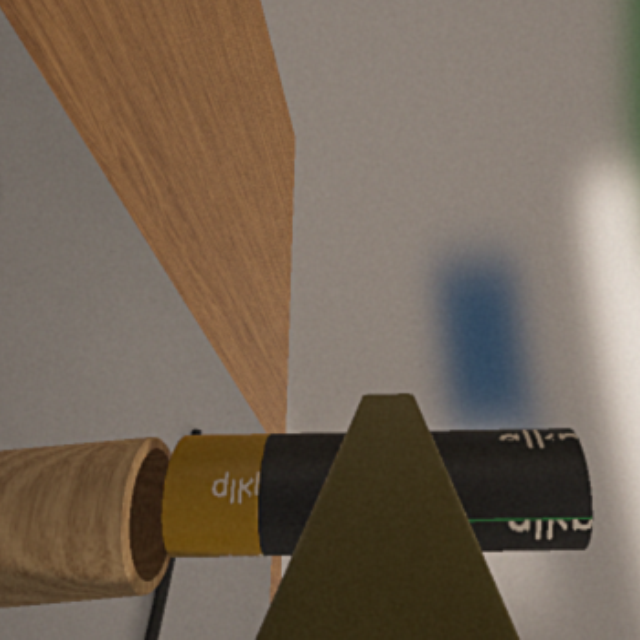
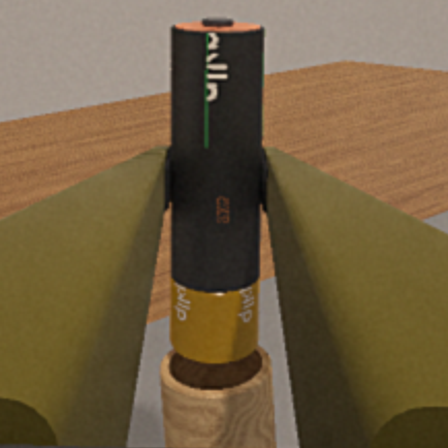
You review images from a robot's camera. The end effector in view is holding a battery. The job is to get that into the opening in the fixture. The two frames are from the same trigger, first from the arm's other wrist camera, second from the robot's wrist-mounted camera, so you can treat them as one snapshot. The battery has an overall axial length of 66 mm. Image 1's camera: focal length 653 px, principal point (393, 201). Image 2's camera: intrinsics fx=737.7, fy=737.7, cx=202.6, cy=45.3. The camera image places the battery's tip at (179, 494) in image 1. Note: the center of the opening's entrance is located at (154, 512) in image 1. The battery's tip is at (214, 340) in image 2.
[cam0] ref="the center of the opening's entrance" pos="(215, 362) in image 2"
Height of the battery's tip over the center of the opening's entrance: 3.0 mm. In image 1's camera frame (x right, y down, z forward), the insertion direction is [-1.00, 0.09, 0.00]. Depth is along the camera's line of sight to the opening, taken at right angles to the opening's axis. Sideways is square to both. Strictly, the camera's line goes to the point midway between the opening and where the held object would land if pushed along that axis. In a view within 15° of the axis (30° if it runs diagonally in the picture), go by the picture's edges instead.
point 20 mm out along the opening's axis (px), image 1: (280, 500)
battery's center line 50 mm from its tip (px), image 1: (485, 488)
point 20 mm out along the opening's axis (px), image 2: (209, 268)
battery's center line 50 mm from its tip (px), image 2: (216, 101)
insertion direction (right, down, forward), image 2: [0.06, 0.99, 0.12]
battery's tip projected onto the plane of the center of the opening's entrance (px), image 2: (214, 353)
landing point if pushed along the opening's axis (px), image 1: (161, 496)
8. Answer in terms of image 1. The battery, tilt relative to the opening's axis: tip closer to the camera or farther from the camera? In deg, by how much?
closer, 2°
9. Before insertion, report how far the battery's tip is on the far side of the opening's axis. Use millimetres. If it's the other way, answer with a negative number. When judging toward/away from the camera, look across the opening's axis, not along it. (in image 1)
2.6
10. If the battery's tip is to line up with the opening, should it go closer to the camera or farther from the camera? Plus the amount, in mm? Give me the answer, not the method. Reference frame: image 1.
closer, 2.6 mm
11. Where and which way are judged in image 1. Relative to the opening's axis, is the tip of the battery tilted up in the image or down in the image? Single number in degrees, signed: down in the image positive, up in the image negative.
-4
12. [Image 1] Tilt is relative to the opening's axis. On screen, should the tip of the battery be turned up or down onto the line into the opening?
down
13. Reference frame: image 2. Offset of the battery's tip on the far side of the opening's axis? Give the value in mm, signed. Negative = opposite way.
3.5
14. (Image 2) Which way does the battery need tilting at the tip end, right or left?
Right
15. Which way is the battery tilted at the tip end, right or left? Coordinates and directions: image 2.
Left
